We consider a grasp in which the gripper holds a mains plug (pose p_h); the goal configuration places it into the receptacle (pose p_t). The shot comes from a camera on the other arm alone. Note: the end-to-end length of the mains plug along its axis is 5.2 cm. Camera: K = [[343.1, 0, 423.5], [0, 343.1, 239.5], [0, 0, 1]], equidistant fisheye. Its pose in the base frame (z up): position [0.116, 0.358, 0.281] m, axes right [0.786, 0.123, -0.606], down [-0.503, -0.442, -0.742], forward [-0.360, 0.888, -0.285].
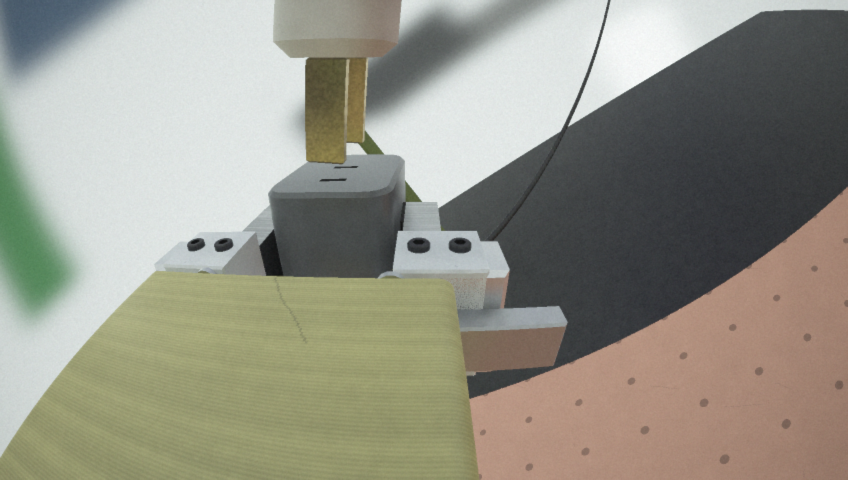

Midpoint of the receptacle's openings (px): (339, 173)
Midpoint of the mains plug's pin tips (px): (337, 151)
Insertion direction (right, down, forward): [0.00, 0.90, 0.45]
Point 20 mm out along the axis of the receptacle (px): (335, 98)
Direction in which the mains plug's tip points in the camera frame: [-0.09, 0.85, 0.51]

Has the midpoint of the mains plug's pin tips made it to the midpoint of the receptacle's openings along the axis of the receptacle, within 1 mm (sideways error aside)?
No
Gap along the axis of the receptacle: 12 mm
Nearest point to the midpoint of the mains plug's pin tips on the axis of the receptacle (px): (336, 129)
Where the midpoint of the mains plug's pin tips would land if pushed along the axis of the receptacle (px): (343, 214)

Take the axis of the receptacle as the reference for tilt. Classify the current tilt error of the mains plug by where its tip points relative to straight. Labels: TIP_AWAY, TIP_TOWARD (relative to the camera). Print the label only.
TIP_AWAY

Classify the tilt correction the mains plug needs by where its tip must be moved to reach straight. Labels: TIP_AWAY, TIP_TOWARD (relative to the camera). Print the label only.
TIP_TOWARD

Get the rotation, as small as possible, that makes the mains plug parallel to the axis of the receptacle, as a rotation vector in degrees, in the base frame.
[-3, -5, 2]

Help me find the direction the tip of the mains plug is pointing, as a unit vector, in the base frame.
[-0.69, 0.07, -0.73]

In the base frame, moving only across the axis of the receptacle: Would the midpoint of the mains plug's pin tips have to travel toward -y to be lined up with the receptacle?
No

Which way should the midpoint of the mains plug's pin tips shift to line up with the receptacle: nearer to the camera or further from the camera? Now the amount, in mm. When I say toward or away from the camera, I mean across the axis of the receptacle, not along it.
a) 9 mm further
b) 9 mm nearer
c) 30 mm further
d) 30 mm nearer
c

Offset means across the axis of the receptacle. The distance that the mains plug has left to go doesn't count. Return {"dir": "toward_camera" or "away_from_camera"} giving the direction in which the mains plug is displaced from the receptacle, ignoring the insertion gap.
{"dir": "toward_camera"}

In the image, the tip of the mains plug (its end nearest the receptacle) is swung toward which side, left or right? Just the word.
left

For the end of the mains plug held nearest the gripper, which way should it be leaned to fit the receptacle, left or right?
left

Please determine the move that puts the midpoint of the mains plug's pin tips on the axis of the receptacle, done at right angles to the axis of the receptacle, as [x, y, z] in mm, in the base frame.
[-8.6, 28.0, 6.7]
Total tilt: 7°
